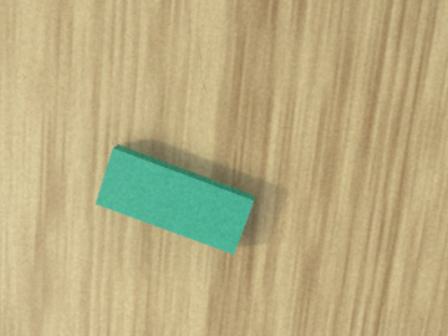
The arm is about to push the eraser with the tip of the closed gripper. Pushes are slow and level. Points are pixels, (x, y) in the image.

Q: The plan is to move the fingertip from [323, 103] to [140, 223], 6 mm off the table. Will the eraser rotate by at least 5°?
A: Yes.
